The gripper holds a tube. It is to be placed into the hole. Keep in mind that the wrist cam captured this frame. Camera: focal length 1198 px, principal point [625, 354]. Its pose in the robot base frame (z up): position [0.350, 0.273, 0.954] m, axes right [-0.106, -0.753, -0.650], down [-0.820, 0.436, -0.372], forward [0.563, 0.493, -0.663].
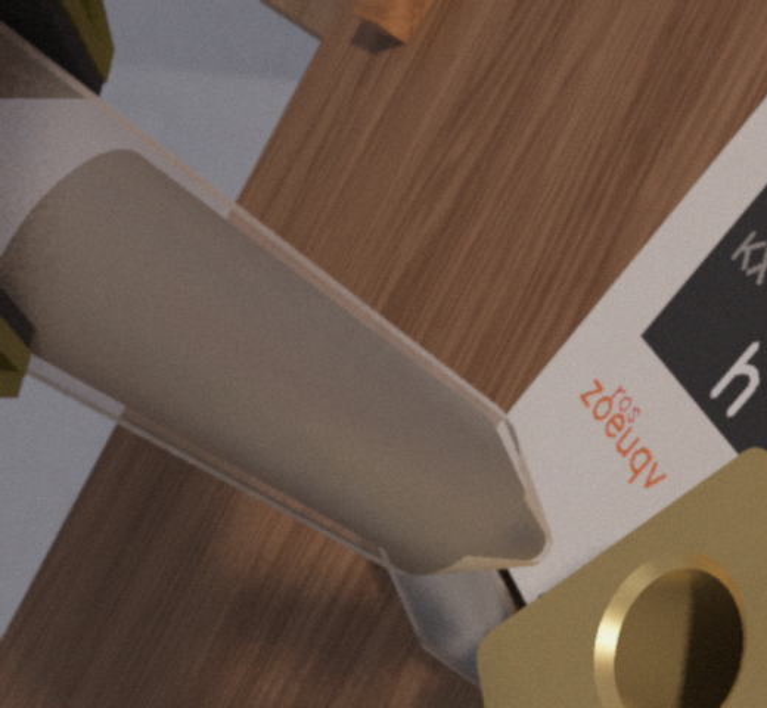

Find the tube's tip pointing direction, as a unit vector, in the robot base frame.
[-0.03, 0.20, -0.98]
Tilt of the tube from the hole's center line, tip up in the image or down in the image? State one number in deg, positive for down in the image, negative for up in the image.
8
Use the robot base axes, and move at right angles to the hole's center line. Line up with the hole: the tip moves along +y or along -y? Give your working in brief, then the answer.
Move down in the image ≈ 5.9 mm, along [-0.83, 0.56, 0.00]
Move farther from the camera ≈ -4.8 mm, along [0.56, 0.83, 0.00]
y: 5.9 × 0.56 + -4.8 × 0.83 = -0.7 mm
Answer: -y
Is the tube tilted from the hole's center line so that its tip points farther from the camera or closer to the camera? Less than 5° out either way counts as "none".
Farther
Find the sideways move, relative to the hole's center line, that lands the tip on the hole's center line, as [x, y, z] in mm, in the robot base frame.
[-7.6, -0.7, 0.0]
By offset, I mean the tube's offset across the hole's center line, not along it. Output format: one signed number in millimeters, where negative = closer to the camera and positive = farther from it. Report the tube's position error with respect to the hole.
4.8
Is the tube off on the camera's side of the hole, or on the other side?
the other side
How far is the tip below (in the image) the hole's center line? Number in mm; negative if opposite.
-5.9
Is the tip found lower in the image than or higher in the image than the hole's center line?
Higher
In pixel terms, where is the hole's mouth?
[667, 646]
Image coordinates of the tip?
[534, 545]
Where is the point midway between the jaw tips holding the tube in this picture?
[2, 209]
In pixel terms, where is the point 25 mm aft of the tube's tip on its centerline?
[397, 456]
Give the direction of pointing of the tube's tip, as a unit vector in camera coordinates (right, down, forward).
[0.49, 0.47, 0.73]
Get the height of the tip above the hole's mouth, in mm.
22.0
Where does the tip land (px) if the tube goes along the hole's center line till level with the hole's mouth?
[655, 591]
